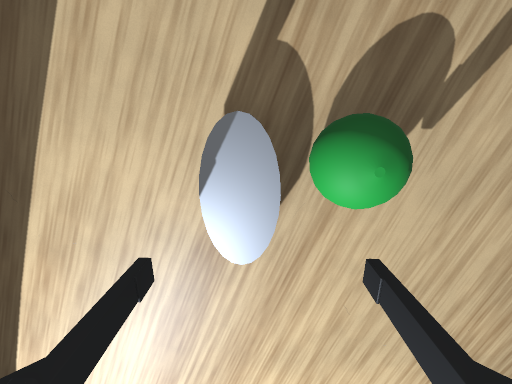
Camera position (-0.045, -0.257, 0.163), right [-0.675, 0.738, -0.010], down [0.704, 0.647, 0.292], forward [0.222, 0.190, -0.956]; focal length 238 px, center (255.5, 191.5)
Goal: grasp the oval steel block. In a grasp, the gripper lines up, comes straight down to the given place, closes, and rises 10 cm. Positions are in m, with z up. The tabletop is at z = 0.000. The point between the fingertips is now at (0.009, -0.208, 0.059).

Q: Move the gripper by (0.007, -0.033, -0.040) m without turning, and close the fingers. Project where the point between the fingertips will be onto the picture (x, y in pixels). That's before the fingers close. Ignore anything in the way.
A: (213, 210)

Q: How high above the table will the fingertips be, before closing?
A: 0.019 m

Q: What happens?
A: It's held firmly, and lifts cleanly.
